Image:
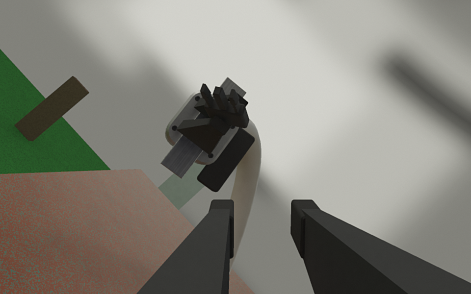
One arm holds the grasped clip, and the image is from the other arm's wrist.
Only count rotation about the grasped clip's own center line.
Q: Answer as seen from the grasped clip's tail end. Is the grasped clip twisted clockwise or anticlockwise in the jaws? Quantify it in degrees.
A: 19° clockwise

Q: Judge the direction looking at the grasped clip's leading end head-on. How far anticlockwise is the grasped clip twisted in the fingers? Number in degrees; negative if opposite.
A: +19
